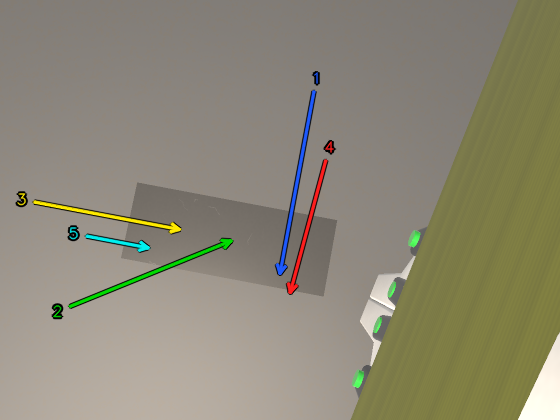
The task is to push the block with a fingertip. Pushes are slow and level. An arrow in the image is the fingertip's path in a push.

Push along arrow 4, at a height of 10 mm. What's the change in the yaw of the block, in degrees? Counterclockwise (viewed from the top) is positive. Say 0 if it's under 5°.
-53
